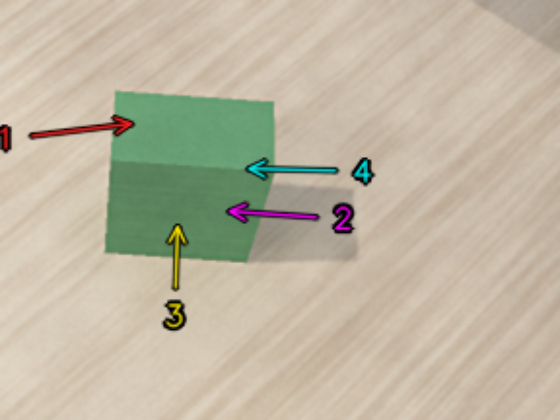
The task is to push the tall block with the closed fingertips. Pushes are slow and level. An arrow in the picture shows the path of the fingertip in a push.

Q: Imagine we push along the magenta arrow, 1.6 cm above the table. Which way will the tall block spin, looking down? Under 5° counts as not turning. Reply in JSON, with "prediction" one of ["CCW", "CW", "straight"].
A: {"prediction": "straight"}
